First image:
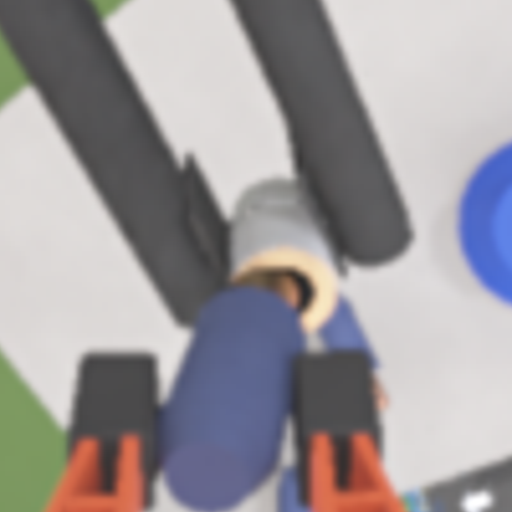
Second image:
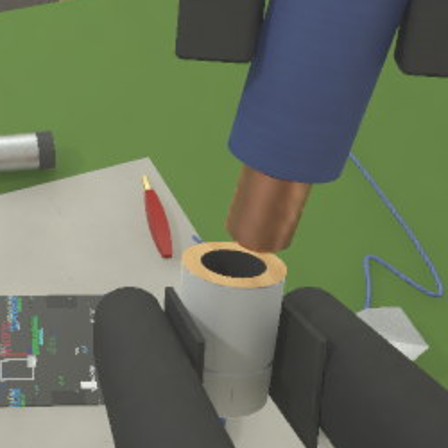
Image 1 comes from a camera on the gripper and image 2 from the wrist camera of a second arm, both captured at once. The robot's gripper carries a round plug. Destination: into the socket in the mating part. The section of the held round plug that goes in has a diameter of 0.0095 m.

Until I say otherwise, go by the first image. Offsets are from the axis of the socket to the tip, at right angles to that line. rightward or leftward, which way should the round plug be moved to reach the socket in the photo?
rightward
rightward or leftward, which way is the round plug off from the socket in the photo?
leftward
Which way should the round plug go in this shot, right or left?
It should go right.
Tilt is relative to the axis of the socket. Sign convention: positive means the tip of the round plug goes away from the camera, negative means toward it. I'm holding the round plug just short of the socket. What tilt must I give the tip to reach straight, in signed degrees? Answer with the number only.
-6
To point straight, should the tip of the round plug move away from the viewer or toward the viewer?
toward
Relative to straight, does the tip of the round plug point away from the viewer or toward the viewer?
away
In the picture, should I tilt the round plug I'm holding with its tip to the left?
Yes
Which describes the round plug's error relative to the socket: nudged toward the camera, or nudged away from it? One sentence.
It's nudged toward the camera.
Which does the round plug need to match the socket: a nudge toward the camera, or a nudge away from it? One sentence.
It needs a nudge away from the camera.
